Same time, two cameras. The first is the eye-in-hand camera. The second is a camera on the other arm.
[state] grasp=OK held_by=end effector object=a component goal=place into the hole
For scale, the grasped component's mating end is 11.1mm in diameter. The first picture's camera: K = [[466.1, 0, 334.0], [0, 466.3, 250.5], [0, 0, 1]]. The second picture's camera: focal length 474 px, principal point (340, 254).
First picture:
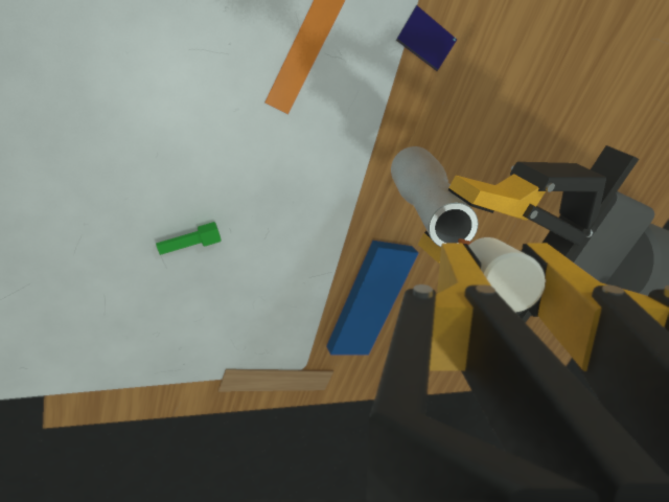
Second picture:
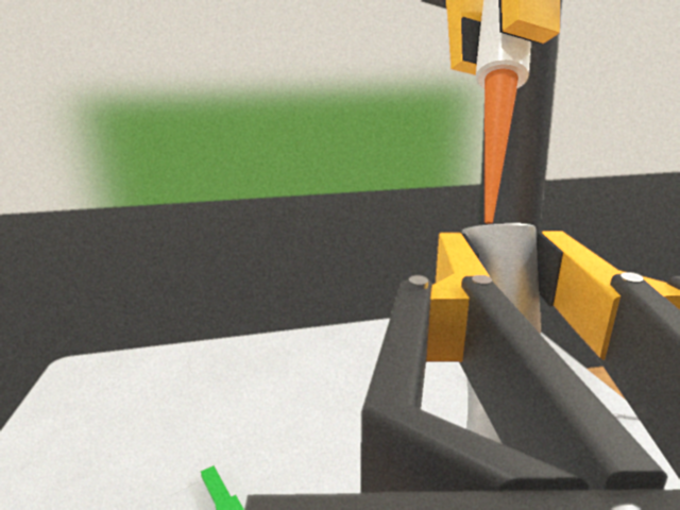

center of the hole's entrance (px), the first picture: (453, 226)
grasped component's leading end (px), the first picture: (460, 240)
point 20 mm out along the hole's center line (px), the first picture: (464, 242)
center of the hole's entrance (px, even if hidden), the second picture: (497, 229)
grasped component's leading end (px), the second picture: (488, 222)
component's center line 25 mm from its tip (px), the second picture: (495, 151)
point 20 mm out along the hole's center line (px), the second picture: (495, 168)
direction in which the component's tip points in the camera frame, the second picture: [-0.17, 0.95, -0.27]
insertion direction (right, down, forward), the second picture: [0.01, 1.00, -0.09]
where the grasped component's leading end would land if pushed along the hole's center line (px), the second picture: (488, 226)
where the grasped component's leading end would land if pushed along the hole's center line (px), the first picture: (459, 240)
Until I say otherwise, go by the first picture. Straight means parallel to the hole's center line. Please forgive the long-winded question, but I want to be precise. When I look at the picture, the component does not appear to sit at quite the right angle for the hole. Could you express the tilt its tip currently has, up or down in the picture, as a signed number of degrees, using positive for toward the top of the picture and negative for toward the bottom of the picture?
-14°
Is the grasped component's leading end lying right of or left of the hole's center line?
right
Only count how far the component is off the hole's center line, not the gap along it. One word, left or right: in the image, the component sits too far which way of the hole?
right
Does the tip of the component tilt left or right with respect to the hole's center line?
right
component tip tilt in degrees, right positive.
5
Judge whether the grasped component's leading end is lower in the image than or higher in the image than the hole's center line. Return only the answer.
lower
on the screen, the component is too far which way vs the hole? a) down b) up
a
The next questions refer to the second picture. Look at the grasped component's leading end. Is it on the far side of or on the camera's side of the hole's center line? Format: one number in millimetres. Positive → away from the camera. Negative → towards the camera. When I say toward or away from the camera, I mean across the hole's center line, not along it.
-7.1
